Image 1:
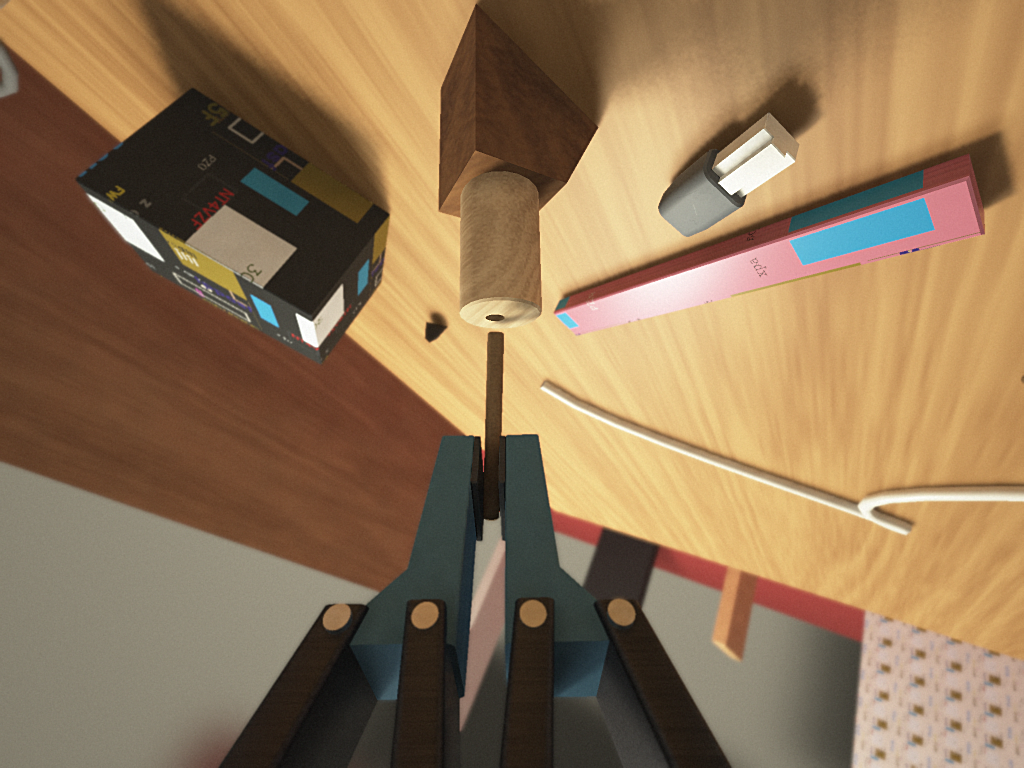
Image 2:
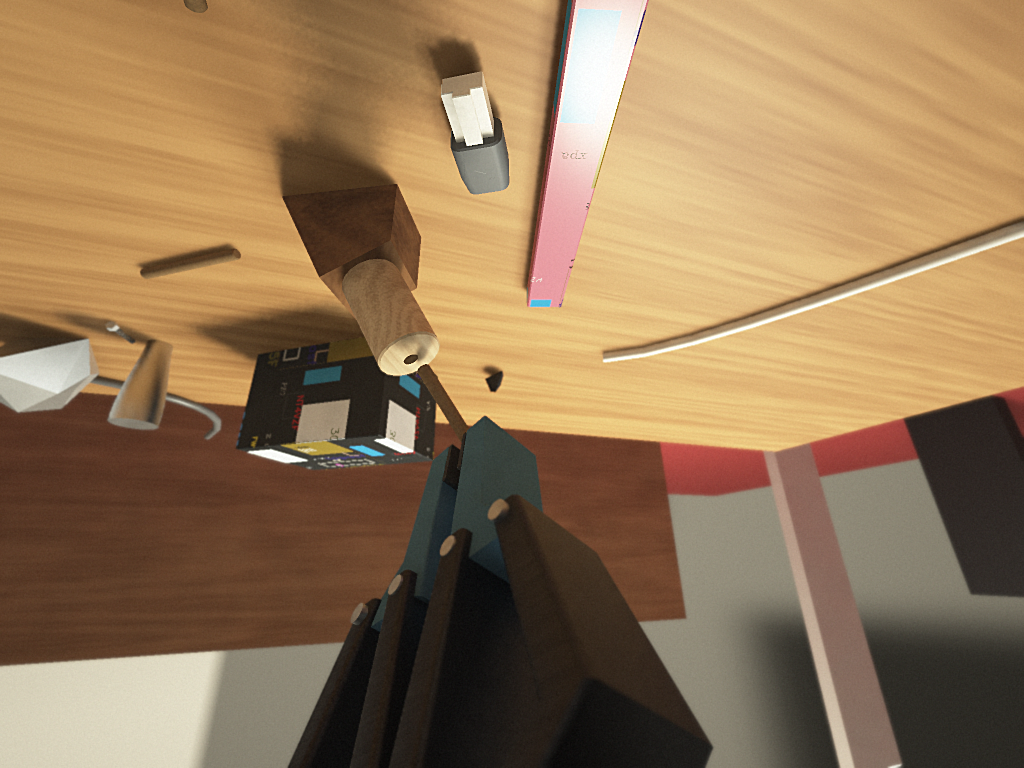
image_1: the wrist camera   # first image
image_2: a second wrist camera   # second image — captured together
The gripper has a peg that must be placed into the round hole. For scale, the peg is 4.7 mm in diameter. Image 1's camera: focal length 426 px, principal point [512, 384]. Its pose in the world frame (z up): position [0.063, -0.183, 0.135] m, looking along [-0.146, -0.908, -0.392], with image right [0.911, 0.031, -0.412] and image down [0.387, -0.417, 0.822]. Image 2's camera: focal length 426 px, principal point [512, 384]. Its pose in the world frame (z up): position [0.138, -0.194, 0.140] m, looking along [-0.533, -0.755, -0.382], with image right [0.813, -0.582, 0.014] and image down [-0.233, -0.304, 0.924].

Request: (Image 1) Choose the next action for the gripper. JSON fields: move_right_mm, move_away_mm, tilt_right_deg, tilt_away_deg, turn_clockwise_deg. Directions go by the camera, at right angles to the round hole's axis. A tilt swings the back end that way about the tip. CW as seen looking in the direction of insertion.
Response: {"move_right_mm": -0.2, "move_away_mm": -4.0, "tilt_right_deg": 2, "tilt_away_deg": -11, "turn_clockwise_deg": 0}
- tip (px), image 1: [495, 332]
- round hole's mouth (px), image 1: [495, 317]
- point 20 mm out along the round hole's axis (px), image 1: [495, 390]
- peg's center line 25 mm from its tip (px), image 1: [493, 421]
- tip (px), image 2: [422, 367]
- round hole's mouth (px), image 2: [411, 359]
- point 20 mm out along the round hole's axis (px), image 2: [435, 406]
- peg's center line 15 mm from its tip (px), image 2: [444, 402]
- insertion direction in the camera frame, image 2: [-0.49, -0.78, 0.38]
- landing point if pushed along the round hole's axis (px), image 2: [419, 361]
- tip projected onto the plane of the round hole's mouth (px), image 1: [495, 322]
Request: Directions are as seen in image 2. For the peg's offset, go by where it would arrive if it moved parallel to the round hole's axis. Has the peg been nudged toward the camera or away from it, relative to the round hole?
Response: Away from it
